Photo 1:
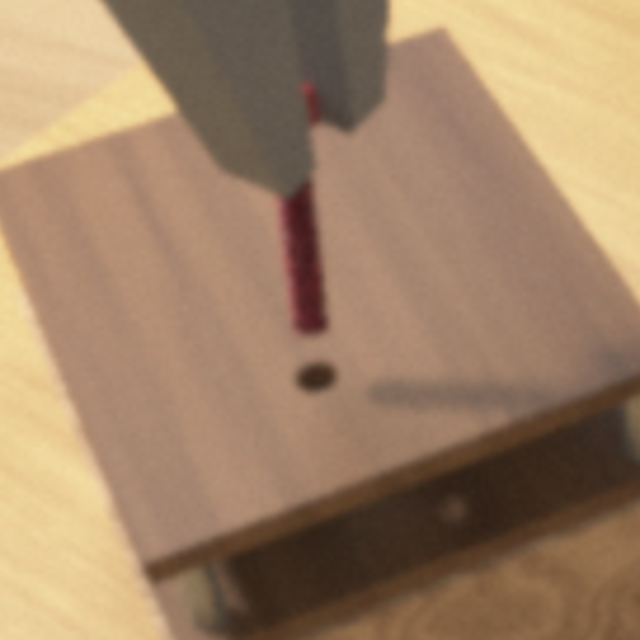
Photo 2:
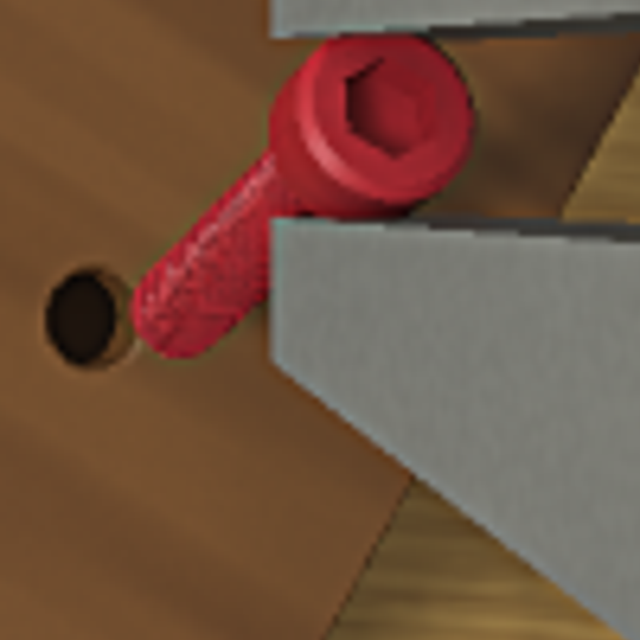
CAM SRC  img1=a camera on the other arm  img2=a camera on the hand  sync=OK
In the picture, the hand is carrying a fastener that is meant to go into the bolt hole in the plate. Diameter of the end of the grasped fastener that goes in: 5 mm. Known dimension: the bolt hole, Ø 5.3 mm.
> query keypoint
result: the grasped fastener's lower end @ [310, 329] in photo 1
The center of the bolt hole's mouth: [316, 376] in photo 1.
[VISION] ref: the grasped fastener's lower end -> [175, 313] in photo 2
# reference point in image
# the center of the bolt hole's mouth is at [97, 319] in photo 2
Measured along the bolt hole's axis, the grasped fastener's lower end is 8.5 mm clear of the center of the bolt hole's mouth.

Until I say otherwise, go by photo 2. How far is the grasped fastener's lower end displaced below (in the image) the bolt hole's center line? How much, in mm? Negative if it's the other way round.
-1
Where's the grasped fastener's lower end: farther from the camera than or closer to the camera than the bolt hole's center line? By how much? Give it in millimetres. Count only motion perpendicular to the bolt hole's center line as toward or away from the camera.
1 mm farther
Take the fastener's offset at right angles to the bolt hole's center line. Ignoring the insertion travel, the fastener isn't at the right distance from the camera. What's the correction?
Bring it closer to the camera.
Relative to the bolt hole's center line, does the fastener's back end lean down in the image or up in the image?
up
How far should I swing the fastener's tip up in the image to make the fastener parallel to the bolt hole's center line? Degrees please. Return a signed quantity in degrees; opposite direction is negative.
16
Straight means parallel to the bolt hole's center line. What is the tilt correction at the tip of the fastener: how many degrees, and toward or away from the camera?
7° toward the camera
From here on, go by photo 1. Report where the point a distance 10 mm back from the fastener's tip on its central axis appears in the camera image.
[302, 257]
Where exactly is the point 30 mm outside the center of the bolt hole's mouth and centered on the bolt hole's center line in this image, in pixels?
[263, 198]
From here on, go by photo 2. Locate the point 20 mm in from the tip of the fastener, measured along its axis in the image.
[299, 195]
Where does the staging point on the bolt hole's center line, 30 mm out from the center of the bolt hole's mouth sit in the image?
[344, 334]
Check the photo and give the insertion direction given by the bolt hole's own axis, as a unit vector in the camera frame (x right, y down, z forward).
[-0.29, 0.04, 0.96]
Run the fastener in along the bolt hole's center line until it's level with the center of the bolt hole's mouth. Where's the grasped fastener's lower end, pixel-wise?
[114, 310]
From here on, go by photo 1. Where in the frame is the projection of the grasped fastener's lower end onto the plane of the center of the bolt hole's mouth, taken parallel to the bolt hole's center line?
[324, 376]
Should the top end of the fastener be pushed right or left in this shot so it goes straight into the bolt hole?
Left.
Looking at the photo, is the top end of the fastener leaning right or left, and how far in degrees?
Right, 9°
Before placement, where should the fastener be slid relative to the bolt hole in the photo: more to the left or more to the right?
It should be slid more to the left.
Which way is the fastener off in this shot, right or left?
It's off to the right.
